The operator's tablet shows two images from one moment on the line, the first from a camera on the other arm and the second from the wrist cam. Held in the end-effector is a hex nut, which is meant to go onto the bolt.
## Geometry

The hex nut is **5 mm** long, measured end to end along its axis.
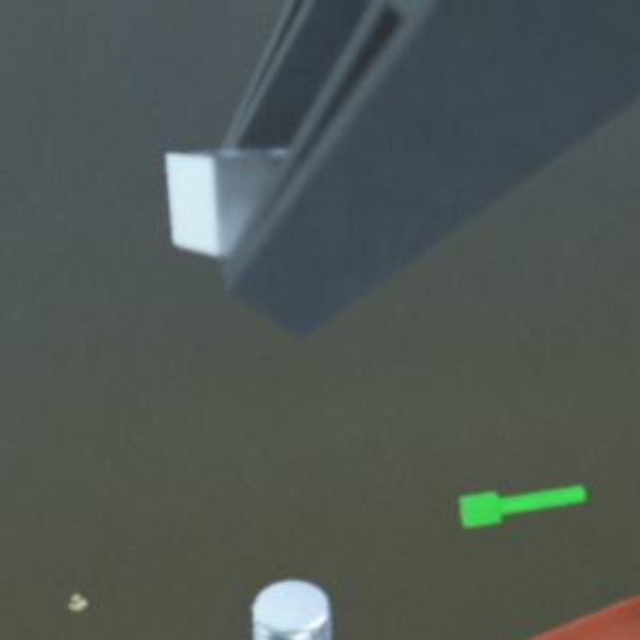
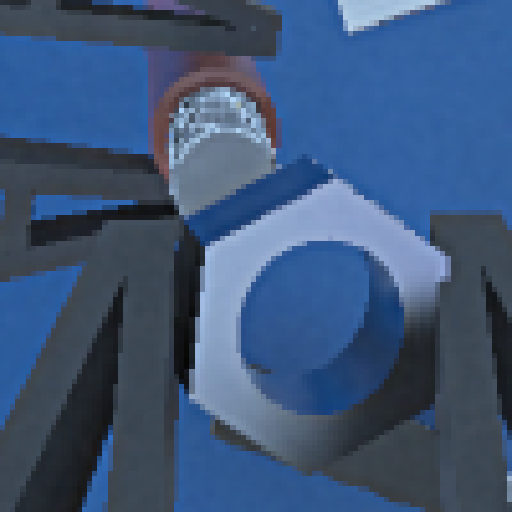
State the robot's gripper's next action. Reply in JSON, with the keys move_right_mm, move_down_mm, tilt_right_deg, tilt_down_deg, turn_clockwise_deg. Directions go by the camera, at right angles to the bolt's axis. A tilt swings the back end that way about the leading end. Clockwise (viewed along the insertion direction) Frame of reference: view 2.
{"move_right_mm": -1.4, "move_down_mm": 0.6, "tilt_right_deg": -9, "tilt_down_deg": -1, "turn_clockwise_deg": 0}
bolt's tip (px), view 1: (291, 604)
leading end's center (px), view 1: (268, 246)
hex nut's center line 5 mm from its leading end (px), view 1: (265, 154)
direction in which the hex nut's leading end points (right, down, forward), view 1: [0.01, 0.90, 0.44]
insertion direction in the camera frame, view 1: [0.01, 0.82, 0.57]
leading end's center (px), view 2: (290, 292)
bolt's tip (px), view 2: (226, 182)
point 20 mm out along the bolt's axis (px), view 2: (246, 269)
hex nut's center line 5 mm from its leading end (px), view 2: (321, 326)
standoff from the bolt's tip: 26.7 mm
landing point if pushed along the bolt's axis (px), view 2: (253, 171)
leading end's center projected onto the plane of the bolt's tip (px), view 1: (281, 592)
